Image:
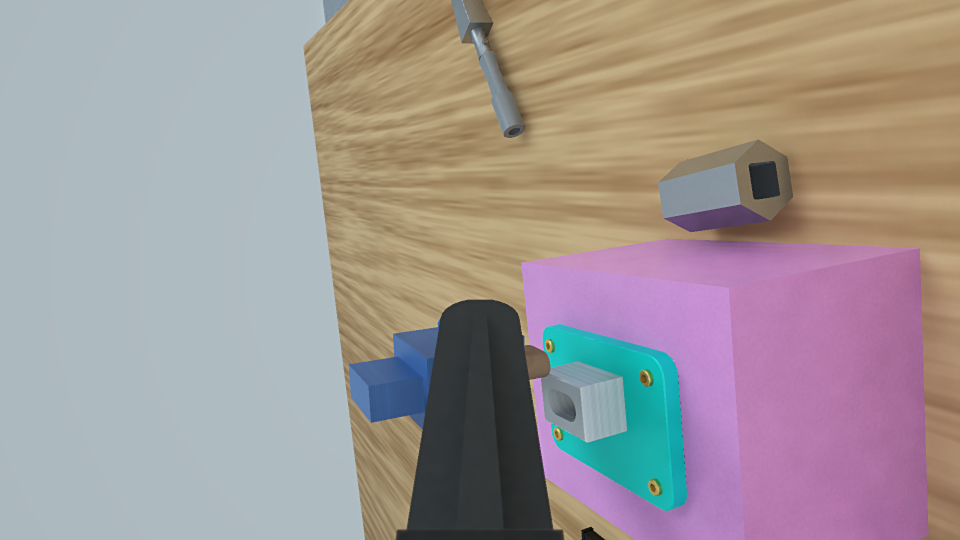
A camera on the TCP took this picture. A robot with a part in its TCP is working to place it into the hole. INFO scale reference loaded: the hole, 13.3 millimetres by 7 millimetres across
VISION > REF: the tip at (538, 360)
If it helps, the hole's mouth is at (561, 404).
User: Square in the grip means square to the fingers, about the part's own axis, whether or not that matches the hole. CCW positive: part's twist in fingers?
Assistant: +17°
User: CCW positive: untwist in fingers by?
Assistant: -17°
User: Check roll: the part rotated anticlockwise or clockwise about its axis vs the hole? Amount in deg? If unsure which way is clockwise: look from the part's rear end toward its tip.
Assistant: 4 degrees clockwise
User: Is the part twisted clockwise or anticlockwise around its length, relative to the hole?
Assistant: Clockwise
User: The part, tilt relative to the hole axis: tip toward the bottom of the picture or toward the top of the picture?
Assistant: Down
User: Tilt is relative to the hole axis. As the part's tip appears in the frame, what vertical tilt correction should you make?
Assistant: Tip tilted up
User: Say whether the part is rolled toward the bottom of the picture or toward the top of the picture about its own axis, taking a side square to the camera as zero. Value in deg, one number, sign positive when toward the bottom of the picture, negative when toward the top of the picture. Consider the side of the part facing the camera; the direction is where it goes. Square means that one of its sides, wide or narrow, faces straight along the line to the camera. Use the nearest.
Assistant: 19
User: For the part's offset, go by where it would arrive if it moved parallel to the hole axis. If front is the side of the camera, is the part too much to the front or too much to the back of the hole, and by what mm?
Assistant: Too much to the back, 2.0 mm.
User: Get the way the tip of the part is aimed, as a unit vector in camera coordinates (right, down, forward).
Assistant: [0.91, -0.10, 0.40]
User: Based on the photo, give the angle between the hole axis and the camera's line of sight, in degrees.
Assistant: 62
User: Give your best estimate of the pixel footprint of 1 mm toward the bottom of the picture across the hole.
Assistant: 4.1
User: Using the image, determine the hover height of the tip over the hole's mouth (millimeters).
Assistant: 2.2
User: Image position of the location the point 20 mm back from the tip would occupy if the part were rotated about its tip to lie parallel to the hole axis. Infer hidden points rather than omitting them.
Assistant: (467, 376)
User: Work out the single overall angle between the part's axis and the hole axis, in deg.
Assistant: 3
